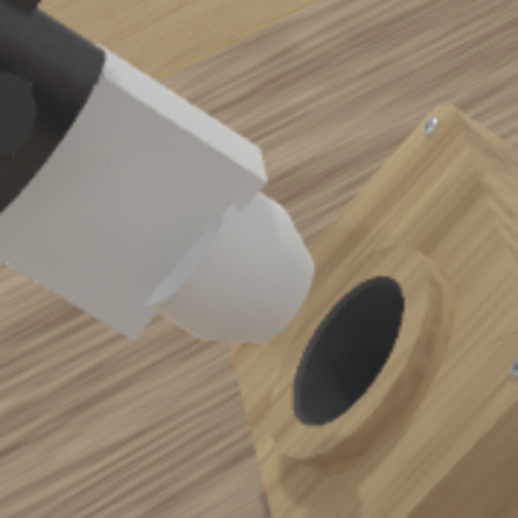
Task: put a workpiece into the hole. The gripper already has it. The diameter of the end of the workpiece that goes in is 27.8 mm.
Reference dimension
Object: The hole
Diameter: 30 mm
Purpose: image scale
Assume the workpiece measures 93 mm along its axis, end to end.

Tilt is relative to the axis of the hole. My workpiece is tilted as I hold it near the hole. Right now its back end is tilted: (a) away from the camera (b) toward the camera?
a
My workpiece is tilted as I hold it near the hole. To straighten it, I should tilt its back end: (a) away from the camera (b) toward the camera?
b
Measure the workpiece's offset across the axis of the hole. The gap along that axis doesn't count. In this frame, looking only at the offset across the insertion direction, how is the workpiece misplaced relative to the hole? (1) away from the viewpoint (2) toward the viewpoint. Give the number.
2
